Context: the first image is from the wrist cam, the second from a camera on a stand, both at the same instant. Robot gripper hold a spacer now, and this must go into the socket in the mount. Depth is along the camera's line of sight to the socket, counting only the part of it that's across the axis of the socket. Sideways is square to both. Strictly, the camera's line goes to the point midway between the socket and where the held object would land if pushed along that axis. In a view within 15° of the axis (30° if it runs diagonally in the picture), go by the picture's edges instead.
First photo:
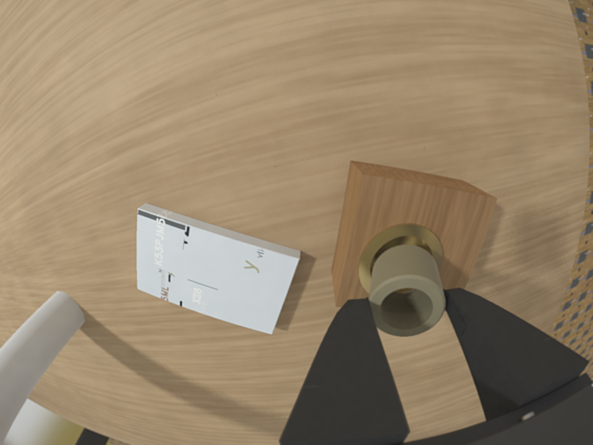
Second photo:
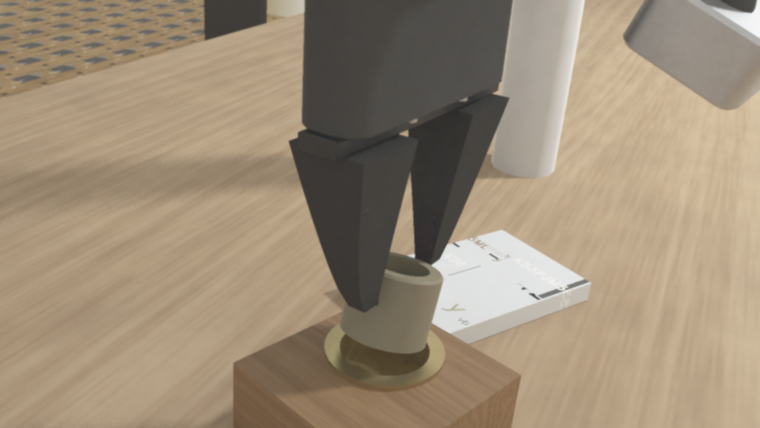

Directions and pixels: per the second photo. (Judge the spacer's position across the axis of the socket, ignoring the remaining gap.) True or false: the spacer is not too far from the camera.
False
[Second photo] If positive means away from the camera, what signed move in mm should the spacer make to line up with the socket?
-1 mm
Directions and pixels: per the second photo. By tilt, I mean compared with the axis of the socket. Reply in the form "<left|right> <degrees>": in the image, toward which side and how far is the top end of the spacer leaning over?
right 9
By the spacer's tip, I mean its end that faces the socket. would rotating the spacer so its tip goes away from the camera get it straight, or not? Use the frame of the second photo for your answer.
yes
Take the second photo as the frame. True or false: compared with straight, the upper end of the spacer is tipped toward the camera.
False
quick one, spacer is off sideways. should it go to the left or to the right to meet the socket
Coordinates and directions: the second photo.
to the right
